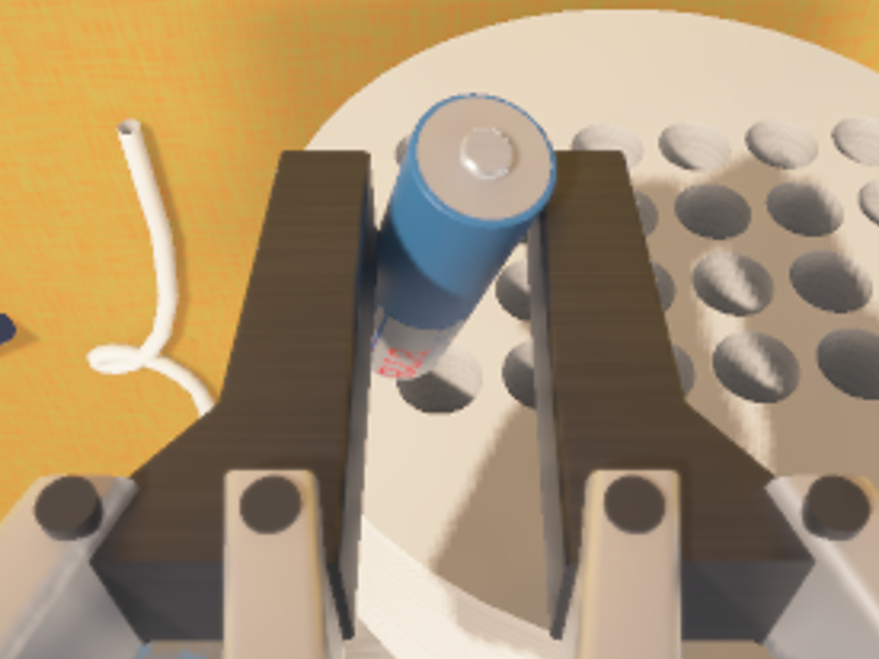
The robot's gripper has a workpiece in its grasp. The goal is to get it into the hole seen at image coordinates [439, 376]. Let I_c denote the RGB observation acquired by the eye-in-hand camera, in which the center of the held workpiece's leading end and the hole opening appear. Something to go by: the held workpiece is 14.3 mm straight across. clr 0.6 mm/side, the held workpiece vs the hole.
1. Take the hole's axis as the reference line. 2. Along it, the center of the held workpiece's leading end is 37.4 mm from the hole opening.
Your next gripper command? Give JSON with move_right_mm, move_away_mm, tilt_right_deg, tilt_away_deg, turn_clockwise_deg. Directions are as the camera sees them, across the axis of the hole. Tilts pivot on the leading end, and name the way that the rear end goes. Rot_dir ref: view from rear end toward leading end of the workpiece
{"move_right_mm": 6.1, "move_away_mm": 16.7, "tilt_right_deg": -11, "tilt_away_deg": 17, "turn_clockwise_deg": 0}

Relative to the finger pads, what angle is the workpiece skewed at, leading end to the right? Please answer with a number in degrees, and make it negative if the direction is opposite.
-12

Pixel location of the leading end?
[397, 330]

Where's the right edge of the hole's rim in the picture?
[482, 374]

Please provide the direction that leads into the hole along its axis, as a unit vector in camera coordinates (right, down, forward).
[0.00, 0.65, 0.76]

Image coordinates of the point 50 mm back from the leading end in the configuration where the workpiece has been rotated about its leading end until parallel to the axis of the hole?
[377, 36]

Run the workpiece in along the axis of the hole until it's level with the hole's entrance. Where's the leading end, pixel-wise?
[407, 463]
